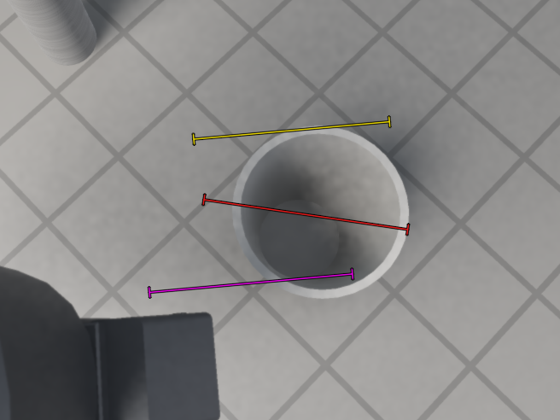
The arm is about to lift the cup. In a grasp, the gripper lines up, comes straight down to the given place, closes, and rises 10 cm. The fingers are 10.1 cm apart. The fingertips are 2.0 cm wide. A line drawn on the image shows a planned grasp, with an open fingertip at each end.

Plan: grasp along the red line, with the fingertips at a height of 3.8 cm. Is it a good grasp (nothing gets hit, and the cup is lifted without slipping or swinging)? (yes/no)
yes
